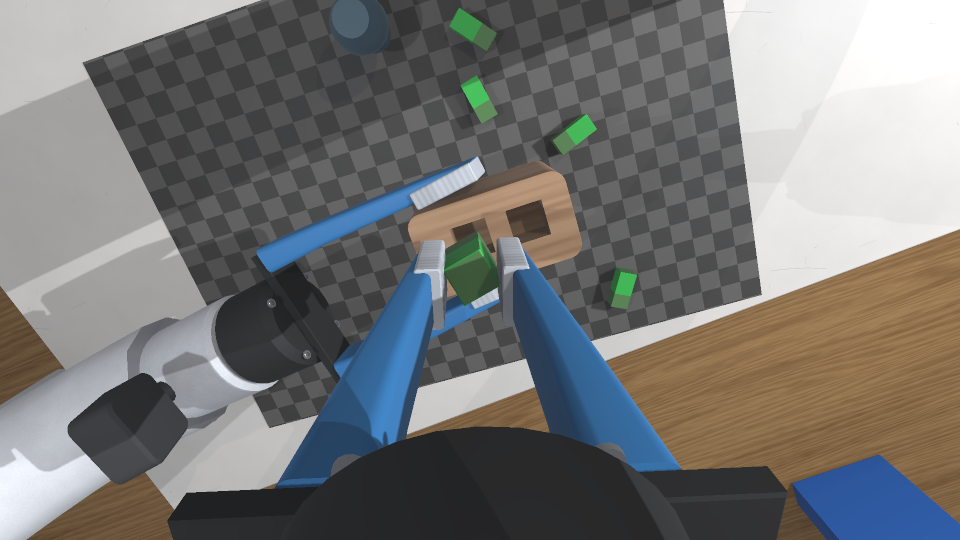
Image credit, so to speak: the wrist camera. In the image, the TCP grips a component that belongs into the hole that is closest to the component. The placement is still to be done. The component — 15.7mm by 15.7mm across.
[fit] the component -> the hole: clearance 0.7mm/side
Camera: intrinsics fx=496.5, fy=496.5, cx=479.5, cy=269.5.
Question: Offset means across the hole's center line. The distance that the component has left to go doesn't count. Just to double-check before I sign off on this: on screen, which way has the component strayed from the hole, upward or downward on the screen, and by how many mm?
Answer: Downward, 1.3 mm
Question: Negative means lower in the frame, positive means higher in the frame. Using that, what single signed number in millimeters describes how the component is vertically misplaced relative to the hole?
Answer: -1.3 mm
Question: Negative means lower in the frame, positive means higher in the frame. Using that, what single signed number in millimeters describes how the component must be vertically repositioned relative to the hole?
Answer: +1.3 mm
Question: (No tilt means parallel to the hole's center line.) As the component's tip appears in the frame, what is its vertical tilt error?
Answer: Tip tilted down
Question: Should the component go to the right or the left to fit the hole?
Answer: It should go to the right.
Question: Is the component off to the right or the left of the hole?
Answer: It's off to the left.
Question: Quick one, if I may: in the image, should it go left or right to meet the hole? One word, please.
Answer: right
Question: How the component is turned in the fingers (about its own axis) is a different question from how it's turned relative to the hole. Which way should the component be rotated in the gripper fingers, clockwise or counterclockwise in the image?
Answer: Clockwise
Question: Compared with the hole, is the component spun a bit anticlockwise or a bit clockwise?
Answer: anticlockwise
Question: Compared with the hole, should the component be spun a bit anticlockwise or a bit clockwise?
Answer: clockwise
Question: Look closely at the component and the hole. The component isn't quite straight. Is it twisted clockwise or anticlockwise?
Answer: anticlockwise
